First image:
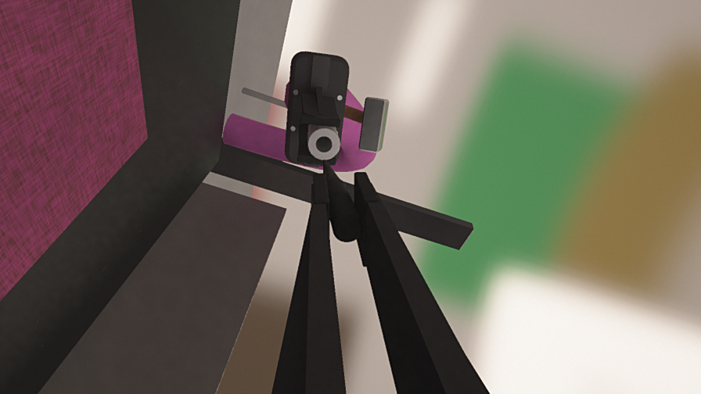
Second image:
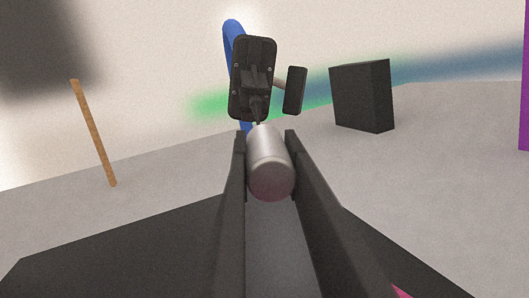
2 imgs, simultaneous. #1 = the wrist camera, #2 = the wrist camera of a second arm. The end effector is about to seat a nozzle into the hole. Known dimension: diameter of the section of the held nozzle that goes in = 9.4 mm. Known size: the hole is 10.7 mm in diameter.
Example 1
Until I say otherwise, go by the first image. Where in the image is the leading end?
(324, 161)
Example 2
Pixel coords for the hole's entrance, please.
(324, 144)
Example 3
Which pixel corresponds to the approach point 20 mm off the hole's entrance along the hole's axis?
(325, 152)
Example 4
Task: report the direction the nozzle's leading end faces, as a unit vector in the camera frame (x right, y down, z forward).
[-0.16, -0.37, 0.92]
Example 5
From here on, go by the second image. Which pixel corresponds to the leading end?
(258, 125)
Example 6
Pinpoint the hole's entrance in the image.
(264, 141)
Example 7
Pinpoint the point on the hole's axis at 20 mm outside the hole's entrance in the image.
(262, 130)
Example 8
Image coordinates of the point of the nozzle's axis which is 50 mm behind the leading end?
(256, 105)
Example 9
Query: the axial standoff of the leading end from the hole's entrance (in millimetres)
33.3 mm
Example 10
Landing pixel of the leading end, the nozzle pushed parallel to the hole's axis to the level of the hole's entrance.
(261, 142)
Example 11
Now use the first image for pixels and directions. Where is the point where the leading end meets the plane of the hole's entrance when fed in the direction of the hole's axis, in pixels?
(322, 147)
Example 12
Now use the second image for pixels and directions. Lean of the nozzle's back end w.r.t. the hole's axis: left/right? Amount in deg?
Right, 1°
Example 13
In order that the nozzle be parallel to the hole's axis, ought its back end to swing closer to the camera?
No
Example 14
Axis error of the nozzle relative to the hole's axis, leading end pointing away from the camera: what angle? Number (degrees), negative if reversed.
3
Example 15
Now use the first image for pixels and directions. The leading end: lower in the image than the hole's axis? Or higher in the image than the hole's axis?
Lower
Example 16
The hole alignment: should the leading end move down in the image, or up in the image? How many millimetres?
Up, 1.7 mm
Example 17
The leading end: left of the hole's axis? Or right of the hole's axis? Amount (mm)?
Left, 0.8 mm
